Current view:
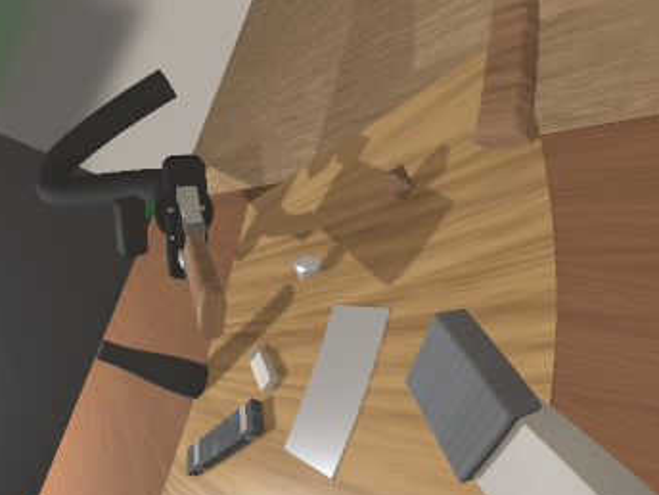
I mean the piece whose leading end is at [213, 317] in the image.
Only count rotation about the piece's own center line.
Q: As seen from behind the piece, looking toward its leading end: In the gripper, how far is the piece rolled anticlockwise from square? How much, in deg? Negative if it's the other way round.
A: 4.5
